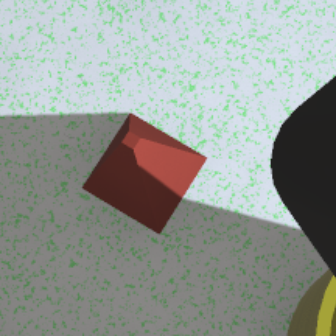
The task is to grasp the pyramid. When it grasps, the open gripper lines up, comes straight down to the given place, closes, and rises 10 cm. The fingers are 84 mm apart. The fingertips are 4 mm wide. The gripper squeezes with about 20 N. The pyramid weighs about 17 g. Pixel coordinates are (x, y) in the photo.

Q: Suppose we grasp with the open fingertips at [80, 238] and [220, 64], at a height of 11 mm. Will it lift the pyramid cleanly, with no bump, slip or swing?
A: Yes.
